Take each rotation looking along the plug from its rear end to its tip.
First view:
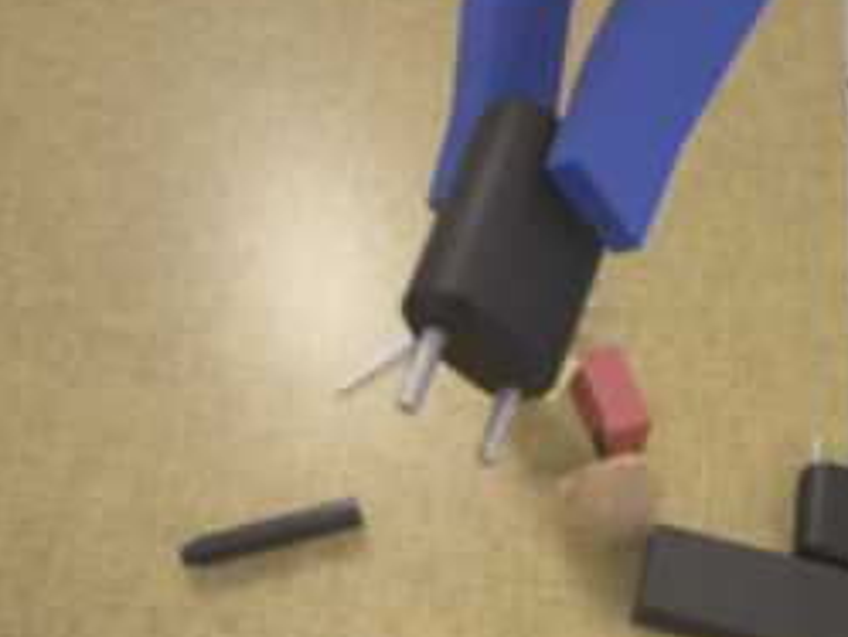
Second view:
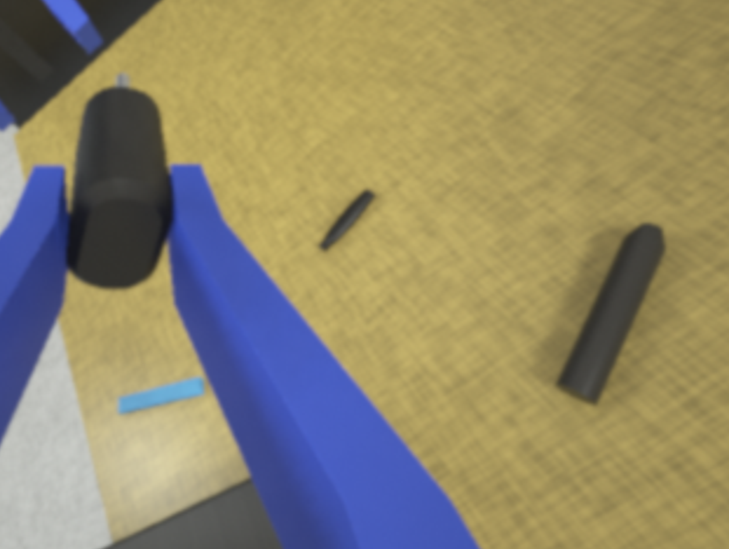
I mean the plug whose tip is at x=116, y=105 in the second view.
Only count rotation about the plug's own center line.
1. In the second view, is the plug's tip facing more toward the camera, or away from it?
Away

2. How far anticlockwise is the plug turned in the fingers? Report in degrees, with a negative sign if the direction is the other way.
-12.5
